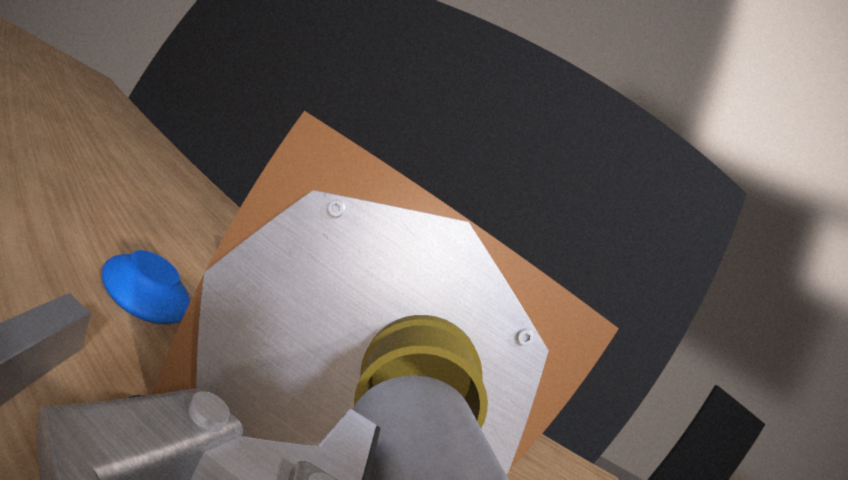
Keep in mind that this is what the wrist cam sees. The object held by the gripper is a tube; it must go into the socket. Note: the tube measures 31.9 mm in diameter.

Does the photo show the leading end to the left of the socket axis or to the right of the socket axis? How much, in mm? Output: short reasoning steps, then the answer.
Leading end at [411, 431], socket at [420, 408]
Gap along the axis ≈ 7.8 mm
Pushed straight in, it lands at [412, 417]
Its miss has a component of 8.2 px left
Scale that way ≈ 3.69 px/mm
Offset = 8.2 / 3.69 = 2.2 mm
Final answer: left, 2.2 mm
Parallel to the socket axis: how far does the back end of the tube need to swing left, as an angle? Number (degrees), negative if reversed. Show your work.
Leading end at [411, 431]
10 mm back along its center line: [415, 452]
If it were straight, that would be at [409, 452]
The difference has a component of 5.3 px right
At about 4.4 px/mm, that's 5.3 / 4.4 = 1.2 mm
Its back end leans asin(1.2 / 10) = 7° that way, so its leading end points left
Final answer: 7
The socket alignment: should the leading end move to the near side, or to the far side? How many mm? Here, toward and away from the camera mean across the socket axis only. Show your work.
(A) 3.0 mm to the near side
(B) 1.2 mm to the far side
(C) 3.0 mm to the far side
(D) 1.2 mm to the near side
Leading end at [411, 431], socket at [420, 408]
Gap along the axis ≈ 7.8 mm
Pushed straight in, it lands at [412, 417]
Its miss has a component of 9.3 px to the far side
Scale that way ≈ 3.15 px/mm
Offset = 9.3 / 3.15 = 3.0 mm
Final answer: A
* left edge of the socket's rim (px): [361, 404]
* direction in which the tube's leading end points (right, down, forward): [-0.12, -0.02, 0.99]
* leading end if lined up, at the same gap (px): [420, 421]
